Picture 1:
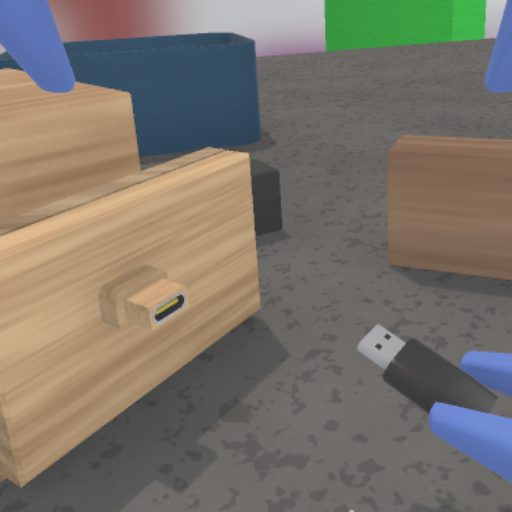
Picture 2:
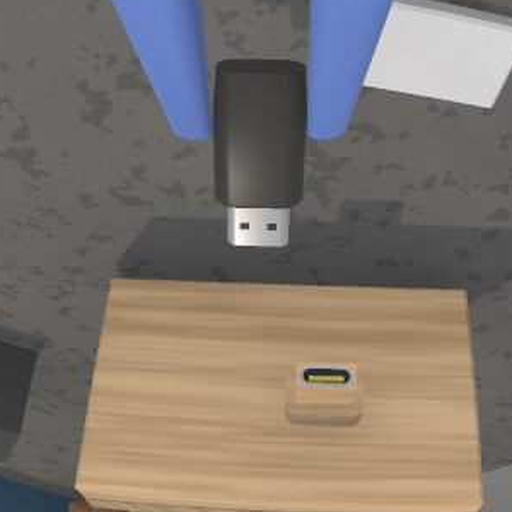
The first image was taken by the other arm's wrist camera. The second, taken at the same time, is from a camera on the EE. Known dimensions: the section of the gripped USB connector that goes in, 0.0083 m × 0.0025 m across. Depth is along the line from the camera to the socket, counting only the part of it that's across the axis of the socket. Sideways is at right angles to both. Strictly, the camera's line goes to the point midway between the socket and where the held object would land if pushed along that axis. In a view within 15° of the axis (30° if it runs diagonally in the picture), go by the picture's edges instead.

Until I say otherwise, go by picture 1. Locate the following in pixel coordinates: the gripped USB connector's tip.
(367, 336)
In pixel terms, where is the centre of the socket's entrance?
(169, 307)
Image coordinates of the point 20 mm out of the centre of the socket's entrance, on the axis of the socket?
(241, 332)
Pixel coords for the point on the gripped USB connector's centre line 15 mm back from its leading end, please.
(433, 382)
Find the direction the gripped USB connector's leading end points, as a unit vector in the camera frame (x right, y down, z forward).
[-0.79, -0.48, 0.39]
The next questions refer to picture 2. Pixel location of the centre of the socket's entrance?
(326, 376)
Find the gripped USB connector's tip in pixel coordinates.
(258, 242)
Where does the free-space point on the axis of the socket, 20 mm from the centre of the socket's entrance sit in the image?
(331, 324)
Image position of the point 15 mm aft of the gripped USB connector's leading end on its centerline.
(259, 144)
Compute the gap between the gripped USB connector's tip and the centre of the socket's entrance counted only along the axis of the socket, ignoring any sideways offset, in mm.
42.2
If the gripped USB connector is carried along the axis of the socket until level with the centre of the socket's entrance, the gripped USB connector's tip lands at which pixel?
(266, 372)
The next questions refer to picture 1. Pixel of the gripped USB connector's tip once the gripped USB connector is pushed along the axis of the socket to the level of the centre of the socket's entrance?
(204, 287)
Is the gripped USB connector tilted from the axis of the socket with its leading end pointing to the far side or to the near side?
near side
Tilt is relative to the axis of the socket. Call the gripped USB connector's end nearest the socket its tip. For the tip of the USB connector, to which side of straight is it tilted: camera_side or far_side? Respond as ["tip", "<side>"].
["tip", "camera_side"]
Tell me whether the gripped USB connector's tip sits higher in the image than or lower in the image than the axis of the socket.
higher
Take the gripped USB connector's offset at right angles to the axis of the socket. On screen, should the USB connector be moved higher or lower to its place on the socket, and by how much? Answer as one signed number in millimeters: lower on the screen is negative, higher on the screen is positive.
-6.6 mm
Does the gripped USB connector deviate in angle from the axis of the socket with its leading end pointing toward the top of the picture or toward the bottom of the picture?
up
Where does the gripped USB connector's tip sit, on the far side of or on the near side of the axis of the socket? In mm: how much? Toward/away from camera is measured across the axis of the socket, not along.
9.2 mm to the far side
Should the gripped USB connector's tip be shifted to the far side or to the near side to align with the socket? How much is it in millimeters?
9.2 mm to the near side
